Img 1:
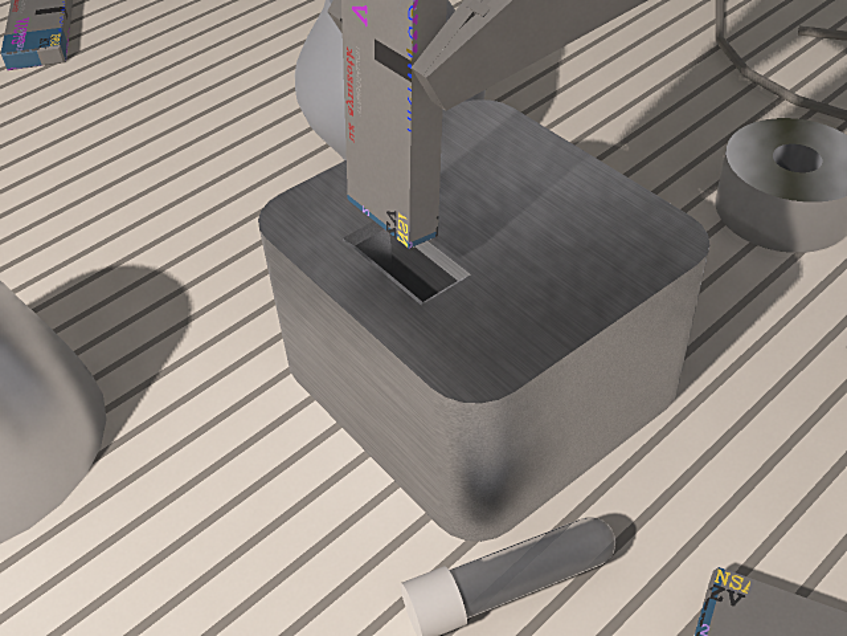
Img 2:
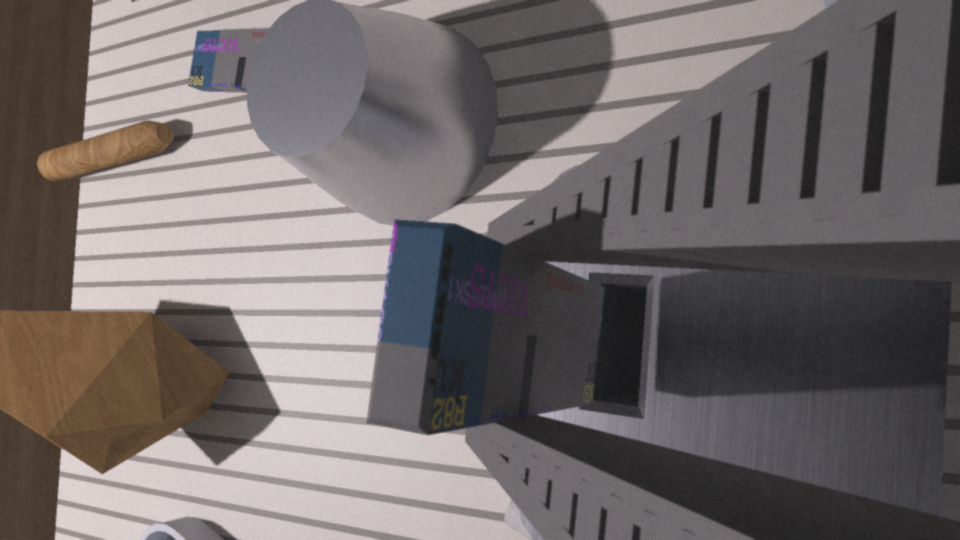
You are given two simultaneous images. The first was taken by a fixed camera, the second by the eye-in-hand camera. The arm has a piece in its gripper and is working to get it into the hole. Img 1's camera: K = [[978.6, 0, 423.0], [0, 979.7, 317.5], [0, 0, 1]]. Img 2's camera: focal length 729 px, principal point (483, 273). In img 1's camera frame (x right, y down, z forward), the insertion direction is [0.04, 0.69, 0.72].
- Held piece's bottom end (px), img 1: (391, 220)
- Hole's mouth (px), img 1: (404, 256)
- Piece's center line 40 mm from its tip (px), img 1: (392, 41)
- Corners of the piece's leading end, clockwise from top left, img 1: (353, 203), (375, 195), (432, 238), (409, 248)
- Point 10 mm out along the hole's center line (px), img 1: (402, 221)
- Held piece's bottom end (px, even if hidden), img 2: (580, 343)
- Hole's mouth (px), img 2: (615, 343)
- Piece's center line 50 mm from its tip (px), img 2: (477, 331)
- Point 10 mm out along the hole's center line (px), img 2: (598, 343)
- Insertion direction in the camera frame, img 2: [0.49, 0.09, 0.87]
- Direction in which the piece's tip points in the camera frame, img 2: [0.39, 0.12, 0.92]
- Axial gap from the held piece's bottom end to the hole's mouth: 11.9 mm
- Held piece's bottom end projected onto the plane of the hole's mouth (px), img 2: (602, 343)
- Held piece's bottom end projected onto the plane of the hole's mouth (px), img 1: (395, 262)

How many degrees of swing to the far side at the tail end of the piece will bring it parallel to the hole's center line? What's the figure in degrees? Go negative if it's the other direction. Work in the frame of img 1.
-6

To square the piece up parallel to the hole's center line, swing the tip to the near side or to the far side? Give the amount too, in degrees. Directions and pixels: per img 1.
Far side, 6°

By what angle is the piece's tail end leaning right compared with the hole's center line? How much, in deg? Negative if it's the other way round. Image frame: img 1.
+4

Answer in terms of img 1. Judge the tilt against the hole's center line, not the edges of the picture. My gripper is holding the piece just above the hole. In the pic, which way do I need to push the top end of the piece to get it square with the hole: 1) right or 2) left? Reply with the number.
2

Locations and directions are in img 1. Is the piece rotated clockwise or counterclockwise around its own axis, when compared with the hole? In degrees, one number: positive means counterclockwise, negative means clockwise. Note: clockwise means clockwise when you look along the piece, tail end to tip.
-2

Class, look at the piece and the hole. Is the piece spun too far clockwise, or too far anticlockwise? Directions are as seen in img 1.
clockwise

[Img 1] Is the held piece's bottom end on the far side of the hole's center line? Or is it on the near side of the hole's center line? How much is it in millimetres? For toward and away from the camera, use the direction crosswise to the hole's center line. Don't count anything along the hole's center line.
Near side, 1.8 mm

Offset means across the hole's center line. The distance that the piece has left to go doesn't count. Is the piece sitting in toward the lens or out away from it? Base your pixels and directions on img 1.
in

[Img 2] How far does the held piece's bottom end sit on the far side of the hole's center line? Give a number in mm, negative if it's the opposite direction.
+2.8

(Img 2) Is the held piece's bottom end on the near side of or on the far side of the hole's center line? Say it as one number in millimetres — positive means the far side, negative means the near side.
+2.8
